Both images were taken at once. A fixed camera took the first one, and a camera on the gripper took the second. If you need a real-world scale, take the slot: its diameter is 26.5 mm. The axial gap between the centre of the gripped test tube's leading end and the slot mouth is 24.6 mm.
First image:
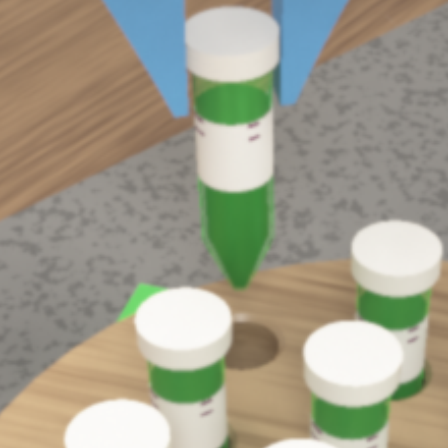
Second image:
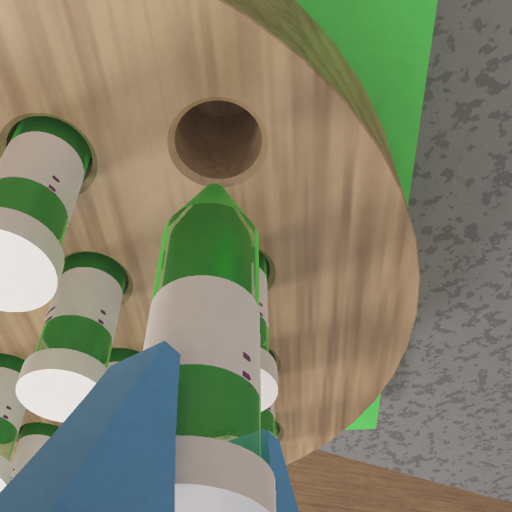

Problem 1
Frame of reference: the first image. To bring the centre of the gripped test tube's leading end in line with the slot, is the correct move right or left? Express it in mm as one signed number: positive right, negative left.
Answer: 0
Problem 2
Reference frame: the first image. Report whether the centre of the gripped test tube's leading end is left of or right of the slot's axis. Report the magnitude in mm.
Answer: 0 mm
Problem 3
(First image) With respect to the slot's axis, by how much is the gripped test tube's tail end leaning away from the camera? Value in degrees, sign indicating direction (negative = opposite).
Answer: -0.2
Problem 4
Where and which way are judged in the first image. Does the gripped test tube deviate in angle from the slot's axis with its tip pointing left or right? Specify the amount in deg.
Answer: right, 0.6 degrees
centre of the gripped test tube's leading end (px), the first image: (240, 285)
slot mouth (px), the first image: (241, 341)
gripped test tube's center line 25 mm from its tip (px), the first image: (237, 225)
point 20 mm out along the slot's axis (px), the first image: (240, 296)
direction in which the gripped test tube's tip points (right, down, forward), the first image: [0.01, 0.70, 0.72]
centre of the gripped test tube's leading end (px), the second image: (214, 192)
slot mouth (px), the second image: (217, 145)
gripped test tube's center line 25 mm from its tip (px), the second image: (209, 252)
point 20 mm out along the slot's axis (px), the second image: (215, 183)
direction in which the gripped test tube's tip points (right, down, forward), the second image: [0.04, -0.71, 0.70]
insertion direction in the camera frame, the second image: [0.03, -0.72, 0.69]
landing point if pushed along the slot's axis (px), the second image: (217, 144)
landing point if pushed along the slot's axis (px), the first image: (241, 341)
